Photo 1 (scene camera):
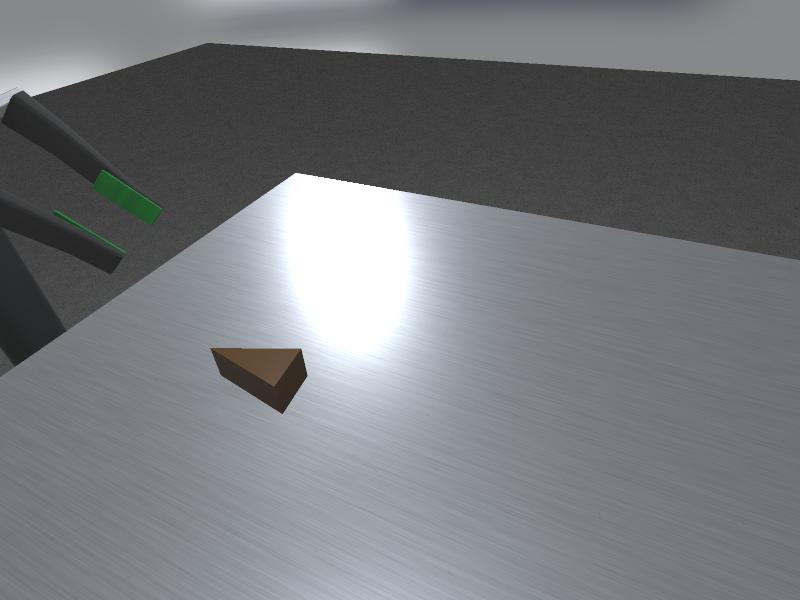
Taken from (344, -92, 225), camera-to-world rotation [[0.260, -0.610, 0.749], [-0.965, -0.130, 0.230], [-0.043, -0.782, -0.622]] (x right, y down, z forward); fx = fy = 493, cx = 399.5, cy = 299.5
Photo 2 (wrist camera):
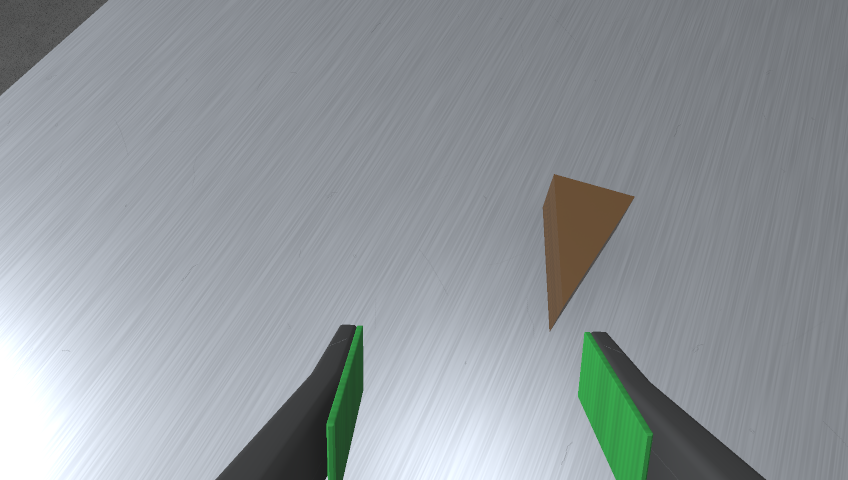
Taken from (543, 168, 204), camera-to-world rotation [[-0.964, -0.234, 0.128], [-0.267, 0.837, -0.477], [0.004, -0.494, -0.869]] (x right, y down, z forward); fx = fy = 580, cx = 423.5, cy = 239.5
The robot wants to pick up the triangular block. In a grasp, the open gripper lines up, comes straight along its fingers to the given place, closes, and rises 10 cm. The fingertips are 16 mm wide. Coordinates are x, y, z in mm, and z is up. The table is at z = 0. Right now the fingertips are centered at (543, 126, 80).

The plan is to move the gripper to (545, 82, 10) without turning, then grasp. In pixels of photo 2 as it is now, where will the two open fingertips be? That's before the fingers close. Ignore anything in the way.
(412, 304) and (545, 307)

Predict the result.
A finger hits the triangular block on the way in.

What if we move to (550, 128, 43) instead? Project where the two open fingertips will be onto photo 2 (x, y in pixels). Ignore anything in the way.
(346, 399) and (520, 404)

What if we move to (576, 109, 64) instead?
(269, 284) and (448, 289)
